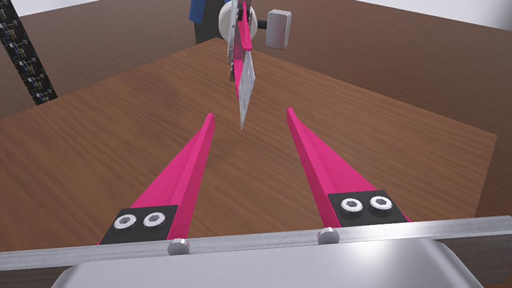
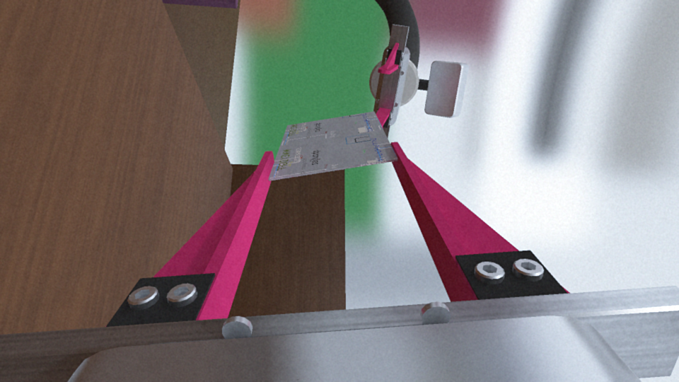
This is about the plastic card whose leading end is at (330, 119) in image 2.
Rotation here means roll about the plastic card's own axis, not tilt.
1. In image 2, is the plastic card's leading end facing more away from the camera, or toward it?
away

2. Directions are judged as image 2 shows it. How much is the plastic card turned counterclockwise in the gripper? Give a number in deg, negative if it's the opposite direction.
5.0
